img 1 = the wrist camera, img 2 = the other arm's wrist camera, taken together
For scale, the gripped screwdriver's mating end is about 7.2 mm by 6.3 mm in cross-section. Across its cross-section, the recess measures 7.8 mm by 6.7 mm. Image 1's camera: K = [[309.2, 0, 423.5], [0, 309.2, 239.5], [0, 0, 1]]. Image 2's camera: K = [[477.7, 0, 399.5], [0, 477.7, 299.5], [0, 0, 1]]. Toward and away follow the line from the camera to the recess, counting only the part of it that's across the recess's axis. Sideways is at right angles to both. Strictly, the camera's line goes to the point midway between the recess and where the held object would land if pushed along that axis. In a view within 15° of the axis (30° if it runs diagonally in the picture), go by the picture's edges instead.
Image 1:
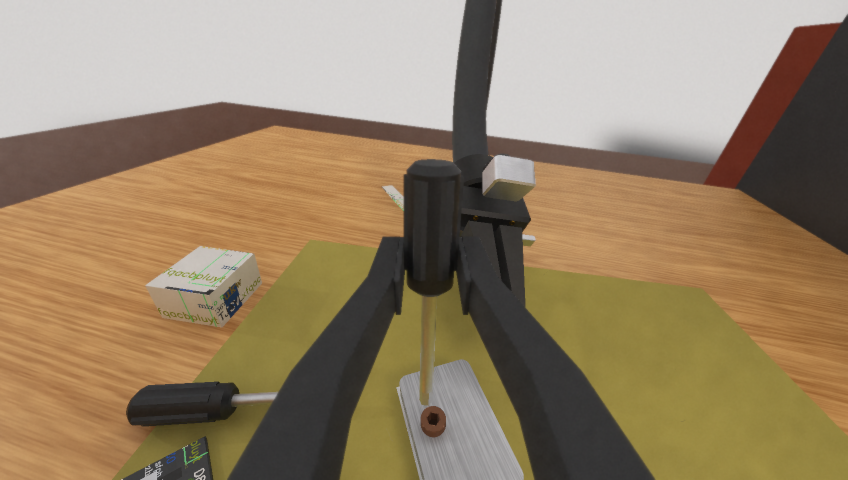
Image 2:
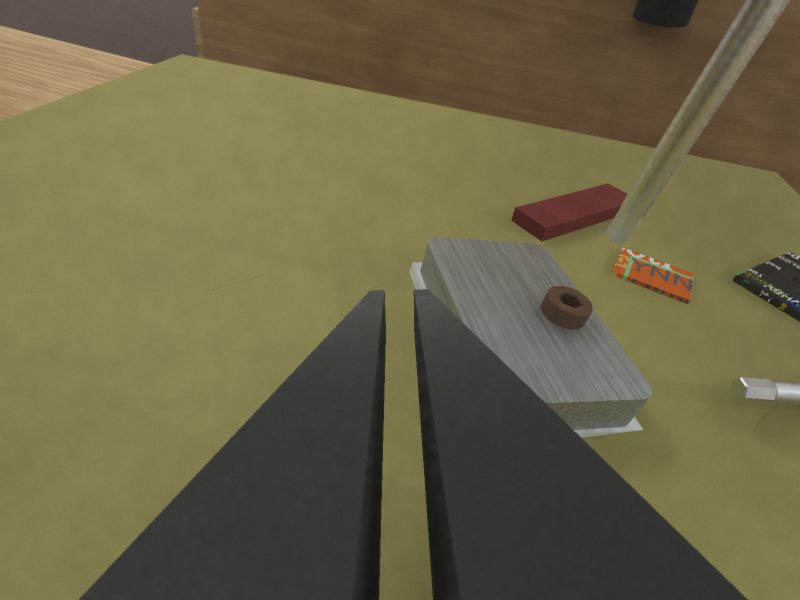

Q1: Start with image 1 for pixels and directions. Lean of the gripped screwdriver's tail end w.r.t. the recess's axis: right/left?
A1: Right
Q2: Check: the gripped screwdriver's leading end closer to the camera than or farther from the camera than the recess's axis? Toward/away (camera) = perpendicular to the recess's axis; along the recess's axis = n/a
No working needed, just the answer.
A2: Closer
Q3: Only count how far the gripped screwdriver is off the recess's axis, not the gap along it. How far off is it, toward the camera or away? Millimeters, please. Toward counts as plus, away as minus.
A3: +3 mm
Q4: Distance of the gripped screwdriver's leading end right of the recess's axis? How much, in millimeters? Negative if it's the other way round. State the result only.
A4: -4
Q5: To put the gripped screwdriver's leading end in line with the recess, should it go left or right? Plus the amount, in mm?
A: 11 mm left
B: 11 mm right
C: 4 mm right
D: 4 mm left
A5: C
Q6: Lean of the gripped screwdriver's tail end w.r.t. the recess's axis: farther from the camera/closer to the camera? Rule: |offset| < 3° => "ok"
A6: Farther
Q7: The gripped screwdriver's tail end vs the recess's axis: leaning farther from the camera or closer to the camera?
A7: Farther
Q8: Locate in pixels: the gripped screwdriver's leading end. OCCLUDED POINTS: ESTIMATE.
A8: (425, 400)
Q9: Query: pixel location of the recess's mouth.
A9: (433, 418)
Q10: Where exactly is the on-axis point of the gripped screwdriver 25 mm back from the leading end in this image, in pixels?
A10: (426, 366)
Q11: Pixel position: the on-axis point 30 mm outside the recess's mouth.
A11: (433, 389)
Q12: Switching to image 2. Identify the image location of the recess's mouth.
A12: (570, 299)
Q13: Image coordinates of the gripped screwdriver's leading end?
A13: (616, 236)
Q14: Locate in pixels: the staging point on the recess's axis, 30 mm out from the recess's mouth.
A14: (614, 220)
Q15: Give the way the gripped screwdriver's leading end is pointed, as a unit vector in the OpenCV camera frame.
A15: [-0.15, 0.66, 0.73]
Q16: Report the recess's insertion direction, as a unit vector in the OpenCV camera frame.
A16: [-0.20, 0.76, 0.61]
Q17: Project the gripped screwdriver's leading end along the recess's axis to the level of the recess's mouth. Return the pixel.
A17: (581, 297)
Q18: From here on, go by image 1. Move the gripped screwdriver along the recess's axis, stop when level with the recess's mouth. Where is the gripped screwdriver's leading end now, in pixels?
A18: (426, 422)
